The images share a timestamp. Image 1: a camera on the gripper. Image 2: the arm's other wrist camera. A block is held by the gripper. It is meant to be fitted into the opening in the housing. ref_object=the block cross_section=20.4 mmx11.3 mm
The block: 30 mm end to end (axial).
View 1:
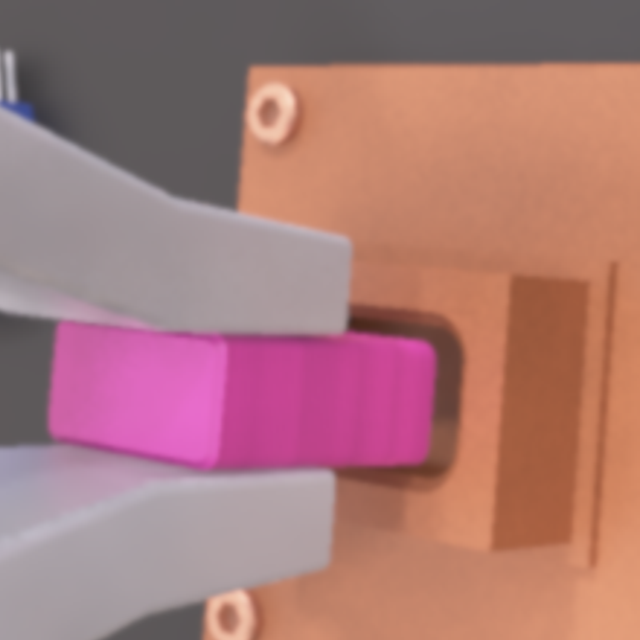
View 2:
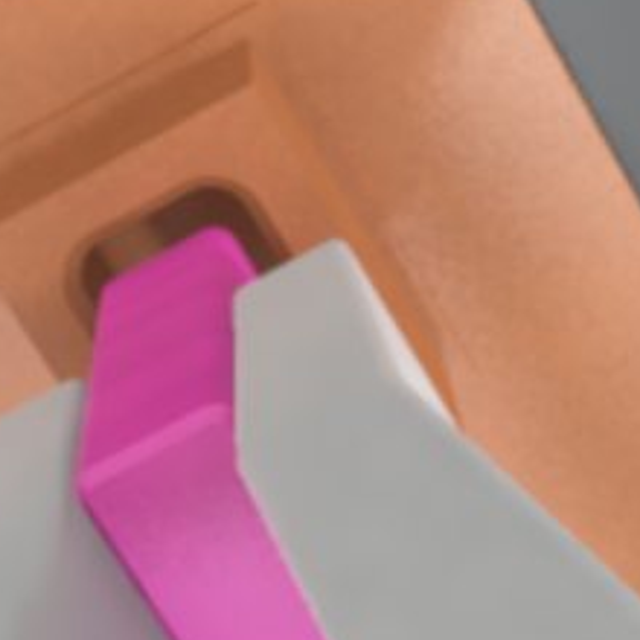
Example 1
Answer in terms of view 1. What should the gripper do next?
It's lined up and straight, so slide it straight in.
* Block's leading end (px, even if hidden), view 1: (350, 392)
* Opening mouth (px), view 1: (353, 391)
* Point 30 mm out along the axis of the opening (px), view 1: (133, 391)
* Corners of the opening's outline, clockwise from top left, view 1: (268, 307), (457, 328), (446, 483), (257, 449)
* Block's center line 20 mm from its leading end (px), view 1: (209, 390)
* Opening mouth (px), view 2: (221, 345)
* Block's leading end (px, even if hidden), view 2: (225, 359)
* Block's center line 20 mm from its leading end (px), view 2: (229, 492)
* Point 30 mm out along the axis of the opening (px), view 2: (222, 557)
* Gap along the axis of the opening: 1.3 mm
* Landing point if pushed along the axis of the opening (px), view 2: (225, 352)
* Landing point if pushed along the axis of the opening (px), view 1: (358, 392)
